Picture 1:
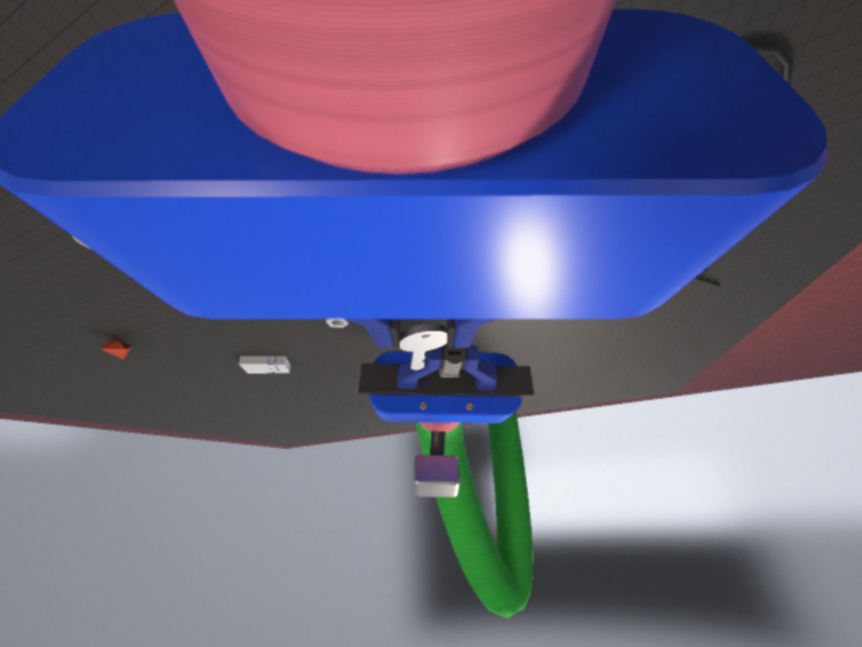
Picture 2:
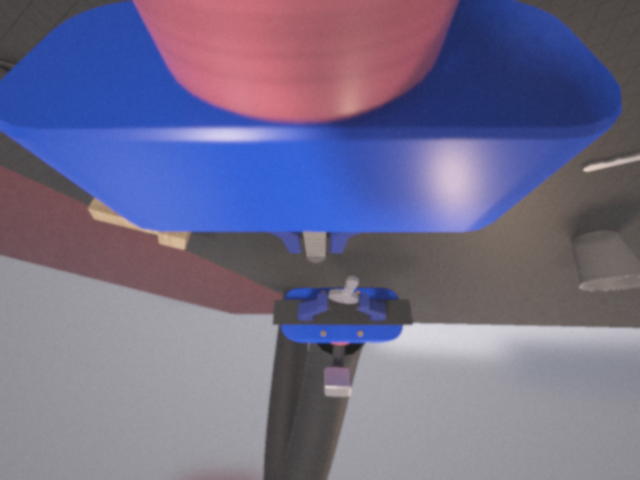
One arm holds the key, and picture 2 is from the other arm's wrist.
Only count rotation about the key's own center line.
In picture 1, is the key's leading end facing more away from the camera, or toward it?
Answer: away
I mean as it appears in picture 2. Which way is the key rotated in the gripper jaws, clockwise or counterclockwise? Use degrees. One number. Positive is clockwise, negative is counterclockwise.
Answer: +9.7
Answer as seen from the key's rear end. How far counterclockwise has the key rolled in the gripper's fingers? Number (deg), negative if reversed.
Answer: +9.7
